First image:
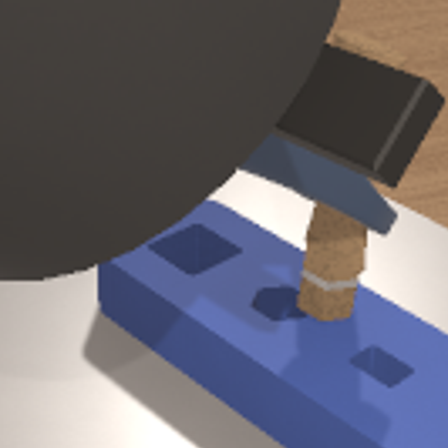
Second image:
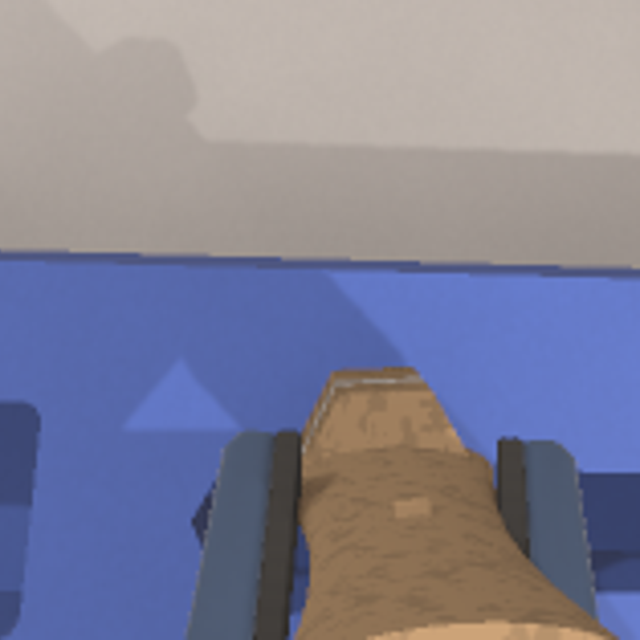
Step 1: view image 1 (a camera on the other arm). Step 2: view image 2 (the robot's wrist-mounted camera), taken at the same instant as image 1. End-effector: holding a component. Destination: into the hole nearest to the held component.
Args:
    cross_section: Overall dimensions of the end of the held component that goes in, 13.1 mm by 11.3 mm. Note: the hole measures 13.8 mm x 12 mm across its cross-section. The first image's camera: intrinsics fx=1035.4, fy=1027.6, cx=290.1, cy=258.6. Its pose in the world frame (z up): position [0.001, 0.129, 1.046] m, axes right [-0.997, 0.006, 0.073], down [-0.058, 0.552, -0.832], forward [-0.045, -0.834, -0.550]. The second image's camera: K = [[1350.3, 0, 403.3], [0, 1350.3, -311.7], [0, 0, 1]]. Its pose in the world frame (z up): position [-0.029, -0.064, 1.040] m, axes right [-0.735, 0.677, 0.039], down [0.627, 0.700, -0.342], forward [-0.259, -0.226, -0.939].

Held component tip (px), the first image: (325, 304)
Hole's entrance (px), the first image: (281, 303)
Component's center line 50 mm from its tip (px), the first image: (362, 89)
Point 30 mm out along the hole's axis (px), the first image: (292, 180)
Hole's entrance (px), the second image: (278, 523)
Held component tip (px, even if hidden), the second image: (374, 446)
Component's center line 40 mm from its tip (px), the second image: (420, 574)
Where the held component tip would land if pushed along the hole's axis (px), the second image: (373, 444)
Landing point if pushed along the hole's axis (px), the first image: (325, 308)

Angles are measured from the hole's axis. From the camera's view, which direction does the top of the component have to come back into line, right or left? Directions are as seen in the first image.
Left

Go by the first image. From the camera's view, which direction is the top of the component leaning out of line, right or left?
Right

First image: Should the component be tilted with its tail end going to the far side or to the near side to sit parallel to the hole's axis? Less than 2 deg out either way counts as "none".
none

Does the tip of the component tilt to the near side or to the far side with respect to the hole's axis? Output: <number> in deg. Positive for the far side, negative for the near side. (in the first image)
1

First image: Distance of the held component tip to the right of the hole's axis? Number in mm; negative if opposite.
9.3

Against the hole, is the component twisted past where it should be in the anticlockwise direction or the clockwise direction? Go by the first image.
anticlockwise

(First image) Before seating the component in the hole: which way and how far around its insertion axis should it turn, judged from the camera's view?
clockwise 3°
